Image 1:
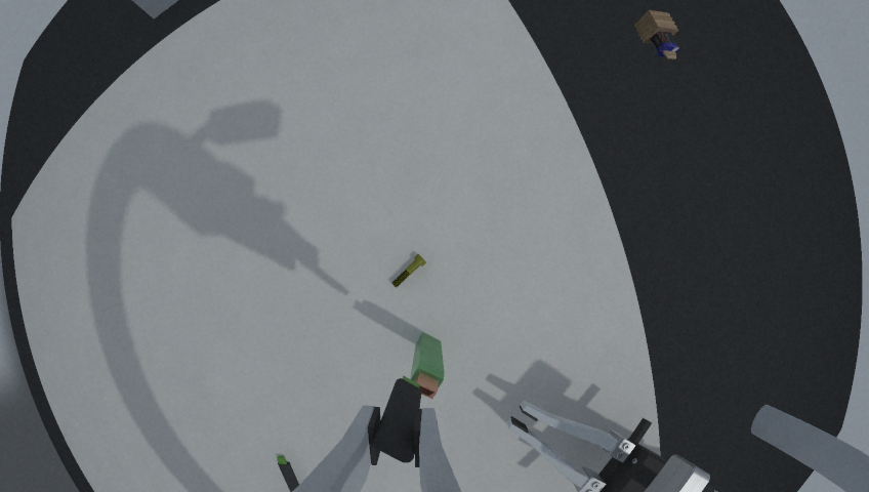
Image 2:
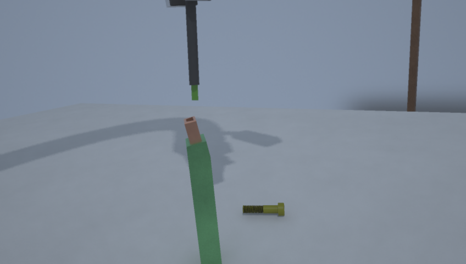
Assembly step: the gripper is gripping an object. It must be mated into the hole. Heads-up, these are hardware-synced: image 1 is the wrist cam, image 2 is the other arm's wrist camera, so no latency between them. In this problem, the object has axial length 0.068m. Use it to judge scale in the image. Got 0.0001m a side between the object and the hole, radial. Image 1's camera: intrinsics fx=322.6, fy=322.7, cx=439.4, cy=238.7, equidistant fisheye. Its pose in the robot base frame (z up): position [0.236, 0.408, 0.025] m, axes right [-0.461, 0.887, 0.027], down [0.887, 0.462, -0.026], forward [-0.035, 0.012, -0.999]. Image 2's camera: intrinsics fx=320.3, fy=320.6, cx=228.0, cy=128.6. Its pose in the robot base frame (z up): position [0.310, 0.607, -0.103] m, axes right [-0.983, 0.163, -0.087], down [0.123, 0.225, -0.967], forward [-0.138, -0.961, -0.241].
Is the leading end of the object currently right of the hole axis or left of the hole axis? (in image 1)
left
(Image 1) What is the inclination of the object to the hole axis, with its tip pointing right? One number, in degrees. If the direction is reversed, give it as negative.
-1
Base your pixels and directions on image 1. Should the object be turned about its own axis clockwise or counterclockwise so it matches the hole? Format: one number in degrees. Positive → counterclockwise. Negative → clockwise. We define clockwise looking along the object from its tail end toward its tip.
3
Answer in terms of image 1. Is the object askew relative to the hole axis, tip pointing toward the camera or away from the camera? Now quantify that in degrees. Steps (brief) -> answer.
Tip at [409, 382]
50 mm back along its center line: [399, 425]
If it were straight, that would be at [393, 448]
The difference has a component of 21.2 px toward the camera
At about 1.89 px/mm, that's 21.2 / 1.89 = 11.2 mm
Its tail end leans asin(11.2 / 50) = 13° that way, so its tip points away from the camera
Answer: away, 13°
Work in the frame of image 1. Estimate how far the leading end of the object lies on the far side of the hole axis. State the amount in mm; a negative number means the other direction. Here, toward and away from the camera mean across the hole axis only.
-8.6
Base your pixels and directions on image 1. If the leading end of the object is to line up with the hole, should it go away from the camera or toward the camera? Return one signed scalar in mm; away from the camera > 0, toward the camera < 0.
8.6
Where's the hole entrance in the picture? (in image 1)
[424, 391]
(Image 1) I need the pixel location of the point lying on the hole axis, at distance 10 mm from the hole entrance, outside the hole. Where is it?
[423, 401]
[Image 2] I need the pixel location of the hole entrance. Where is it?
[189, 119]
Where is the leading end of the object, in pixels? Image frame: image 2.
[195, 99]
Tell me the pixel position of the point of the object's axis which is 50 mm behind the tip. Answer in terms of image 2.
[190, 4]
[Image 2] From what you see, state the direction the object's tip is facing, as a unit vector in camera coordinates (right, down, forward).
[0.03, 0.98, 0.18]
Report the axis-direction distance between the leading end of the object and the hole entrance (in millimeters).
7.6 mm
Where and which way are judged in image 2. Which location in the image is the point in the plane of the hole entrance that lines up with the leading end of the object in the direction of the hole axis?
[198, 112]
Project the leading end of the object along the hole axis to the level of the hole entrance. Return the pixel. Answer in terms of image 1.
[411, 375]
